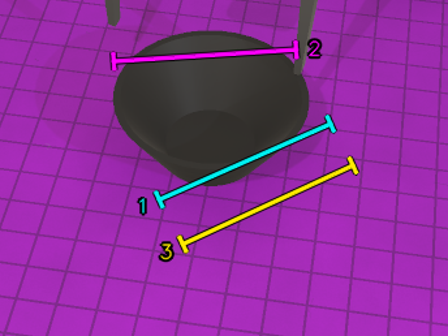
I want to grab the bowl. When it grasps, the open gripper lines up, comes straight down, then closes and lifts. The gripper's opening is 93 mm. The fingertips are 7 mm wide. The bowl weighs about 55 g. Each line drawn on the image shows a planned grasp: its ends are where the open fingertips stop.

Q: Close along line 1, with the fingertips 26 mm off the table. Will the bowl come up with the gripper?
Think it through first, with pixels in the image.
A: Open fingertips: (159, 199) and (330, 123)
Way in: clear.
The fingers overlap it by 9 mm from their tips.
They meet a corner or a slope.
That's too steep for friction to hold.
Answer: No
